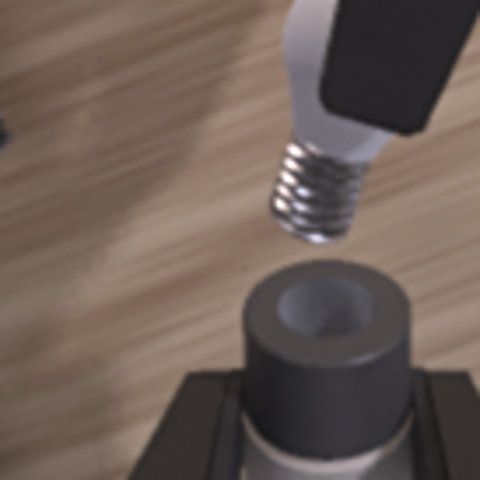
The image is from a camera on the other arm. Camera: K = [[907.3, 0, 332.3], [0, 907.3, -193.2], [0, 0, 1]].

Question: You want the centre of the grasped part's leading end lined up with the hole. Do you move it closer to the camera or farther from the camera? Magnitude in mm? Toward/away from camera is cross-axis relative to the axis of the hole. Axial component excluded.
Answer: 0.0 mm
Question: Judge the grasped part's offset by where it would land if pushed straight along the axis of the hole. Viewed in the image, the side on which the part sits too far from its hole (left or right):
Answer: Left
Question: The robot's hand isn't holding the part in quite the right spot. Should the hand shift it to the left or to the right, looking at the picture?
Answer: It should shift it to the right.
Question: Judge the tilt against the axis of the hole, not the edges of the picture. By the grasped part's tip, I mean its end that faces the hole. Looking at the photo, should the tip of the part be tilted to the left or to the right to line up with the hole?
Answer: To the right.
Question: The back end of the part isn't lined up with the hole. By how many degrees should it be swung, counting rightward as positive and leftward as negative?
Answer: -18°
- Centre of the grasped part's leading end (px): (307, 220)
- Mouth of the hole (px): (327, 306)
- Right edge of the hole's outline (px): (376, 305)
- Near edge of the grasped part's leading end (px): (307, 242)
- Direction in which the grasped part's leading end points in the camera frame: [-0.30, 0.95, 0.04]
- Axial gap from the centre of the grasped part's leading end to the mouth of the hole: 12.3 mm
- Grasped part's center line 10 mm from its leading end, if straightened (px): (307, 150)
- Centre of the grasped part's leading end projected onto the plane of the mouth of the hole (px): (307, 306)
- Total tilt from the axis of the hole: 18 degrees
